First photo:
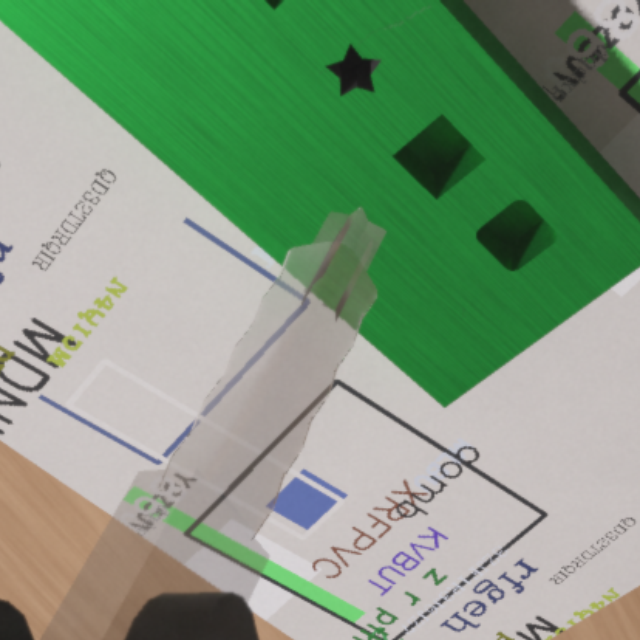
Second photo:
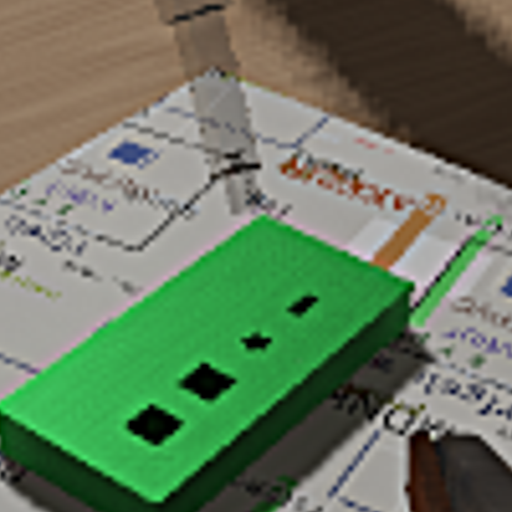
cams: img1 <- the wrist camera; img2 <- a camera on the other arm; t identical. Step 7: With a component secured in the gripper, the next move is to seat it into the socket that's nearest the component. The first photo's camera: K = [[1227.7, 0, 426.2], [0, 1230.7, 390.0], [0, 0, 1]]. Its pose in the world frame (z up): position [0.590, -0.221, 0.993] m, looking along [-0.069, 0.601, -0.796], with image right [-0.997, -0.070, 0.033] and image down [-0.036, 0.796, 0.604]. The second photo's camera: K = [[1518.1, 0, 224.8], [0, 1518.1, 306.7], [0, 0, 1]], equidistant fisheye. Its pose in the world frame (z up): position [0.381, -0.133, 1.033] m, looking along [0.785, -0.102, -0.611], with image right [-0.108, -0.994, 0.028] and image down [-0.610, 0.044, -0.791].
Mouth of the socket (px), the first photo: (354, 72)
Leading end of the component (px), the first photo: (357, 227)
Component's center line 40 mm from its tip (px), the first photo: (172, 576)
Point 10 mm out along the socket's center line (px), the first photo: (353, 110)
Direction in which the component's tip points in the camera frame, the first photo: [0.31, -0.73, 0.61]
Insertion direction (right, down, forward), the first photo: [-0.03, -0.60, 0.80]
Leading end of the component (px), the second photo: (246, 210)
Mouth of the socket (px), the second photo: (256, 342)
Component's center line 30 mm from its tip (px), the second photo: (202, 37)
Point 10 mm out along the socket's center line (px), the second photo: (258, 298)
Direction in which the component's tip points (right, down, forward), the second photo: [0.24, 0.91, 0.33]
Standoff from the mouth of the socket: 29.3 mm
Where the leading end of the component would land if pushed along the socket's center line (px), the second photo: (240, 346)
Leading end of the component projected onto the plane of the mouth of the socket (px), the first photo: (360, 97)

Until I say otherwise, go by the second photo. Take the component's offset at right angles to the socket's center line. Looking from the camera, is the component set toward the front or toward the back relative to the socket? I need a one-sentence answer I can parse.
It is set toward the front.

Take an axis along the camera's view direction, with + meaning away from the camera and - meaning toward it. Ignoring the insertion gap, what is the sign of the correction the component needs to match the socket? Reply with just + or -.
+

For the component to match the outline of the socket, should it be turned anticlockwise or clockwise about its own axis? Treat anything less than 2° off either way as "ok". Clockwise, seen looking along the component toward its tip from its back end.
Anticlockwise

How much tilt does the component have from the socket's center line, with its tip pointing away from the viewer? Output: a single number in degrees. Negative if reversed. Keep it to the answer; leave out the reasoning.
-17

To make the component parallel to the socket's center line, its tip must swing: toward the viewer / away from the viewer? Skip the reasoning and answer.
Away

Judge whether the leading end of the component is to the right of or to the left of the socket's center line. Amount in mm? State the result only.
Left, 2.9 mm

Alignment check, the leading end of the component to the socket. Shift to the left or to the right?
Right

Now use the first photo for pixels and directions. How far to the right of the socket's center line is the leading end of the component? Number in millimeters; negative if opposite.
0.8

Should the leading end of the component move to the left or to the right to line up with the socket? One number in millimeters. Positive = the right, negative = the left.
-0.8
